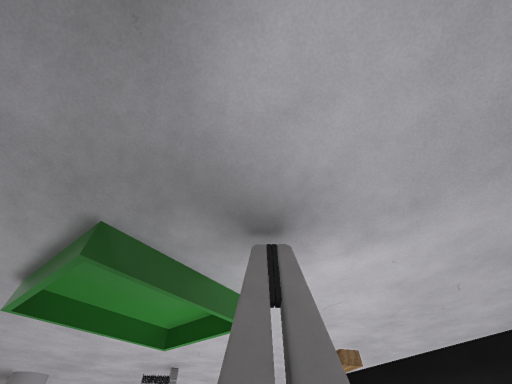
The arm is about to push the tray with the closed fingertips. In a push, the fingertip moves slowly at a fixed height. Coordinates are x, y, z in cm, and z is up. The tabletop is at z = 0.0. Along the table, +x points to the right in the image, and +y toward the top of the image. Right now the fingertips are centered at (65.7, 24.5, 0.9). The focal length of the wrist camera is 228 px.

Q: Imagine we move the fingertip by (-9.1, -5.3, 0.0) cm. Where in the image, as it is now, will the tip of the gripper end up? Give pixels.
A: (128, 295)

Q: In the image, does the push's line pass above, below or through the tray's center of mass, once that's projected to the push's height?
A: Above it

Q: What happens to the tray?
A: It slides, and turns counterclockwise by about 20° (seen from above).

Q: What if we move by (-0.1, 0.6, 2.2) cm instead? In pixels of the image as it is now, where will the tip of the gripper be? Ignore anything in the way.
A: (273, 285)

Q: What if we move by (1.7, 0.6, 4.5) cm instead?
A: (329, 349)
